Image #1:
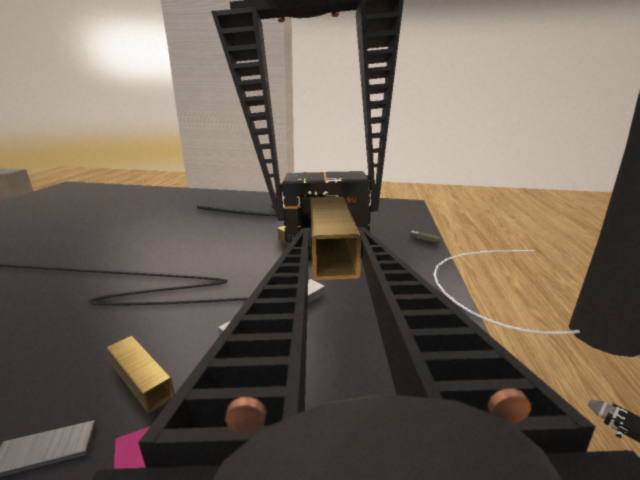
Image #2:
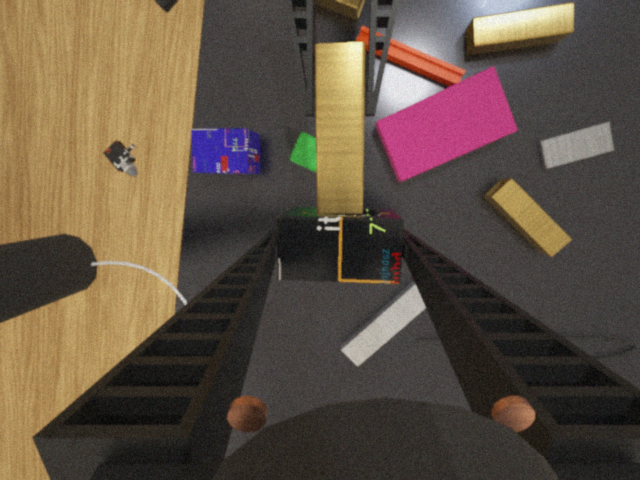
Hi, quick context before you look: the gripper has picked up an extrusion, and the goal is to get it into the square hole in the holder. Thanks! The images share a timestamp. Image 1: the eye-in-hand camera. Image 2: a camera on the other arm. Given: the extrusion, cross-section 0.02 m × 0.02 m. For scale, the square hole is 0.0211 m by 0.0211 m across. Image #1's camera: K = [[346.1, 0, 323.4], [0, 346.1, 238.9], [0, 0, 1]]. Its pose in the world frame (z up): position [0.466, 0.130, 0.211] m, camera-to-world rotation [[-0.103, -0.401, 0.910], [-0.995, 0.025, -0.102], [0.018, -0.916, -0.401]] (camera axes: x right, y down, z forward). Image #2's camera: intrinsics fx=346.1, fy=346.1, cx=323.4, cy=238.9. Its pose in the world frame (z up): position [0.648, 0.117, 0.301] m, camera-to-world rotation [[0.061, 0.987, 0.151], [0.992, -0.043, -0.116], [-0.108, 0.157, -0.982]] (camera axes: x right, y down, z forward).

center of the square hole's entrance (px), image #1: (318, 214)
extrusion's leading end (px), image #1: (327, 213)
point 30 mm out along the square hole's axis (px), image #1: (318, 231)
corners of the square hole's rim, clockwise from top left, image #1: (299, 197), (335, 196), (335, 230), (301, 231)
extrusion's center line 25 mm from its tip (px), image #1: (330, 226)
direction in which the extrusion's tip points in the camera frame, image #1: [-0.05, -0.34, 0.94]
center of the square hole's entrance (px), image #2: (352, 211)
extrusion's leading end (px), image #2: (340, 210)
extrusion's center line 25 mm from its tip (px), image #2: (340, 154)
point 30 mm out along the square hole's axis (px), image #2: (354, 144)
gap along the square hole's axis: 0.6 mm
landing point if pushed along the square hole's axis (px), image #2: (340, 211)
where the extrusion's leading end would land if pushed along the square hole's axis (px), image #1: (327, 213)

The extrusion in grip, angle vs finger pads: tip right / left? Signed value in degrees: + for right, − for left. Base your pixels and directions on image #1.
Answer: -1

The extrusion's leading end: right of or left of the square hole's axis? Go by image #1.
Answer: right

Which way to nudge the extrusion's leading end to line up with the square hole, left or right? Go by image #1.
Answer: left

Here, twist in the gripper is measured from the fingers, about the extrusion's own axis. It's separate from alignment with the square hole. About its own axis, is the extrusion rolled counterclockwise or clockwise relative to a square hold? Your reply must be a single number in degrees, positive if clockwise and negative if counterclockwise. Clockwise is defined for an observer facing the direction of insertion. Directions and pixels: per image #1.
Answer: 0

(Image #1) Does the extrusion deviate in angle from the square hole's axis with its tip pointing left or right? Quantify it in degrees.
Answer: 1° left

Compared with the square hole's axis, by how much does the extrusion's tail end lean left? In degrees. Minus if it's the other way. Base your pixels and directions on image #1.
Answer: -1

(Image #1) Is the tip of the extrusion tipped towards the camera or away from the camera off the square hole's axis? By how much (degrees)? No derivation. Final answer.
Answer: 1° away

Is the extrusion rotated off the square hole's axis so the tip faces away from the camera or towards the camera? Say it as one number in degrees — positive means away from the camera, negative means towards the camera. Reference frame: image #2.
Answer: 2

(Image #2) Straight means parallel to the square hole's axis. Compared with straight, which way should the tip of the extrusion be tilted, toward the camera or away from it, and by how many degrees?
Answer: Toward the camera, 2°

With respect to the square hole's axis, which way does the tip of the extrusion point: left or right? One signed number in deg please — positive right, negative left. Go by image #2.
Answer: 1

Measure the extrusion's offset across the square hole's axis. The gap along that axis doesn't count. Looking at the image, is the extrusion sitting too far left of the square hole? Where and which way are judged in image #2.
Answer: Yes

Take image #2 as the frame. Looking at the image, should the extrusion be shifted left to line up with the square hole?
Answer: No
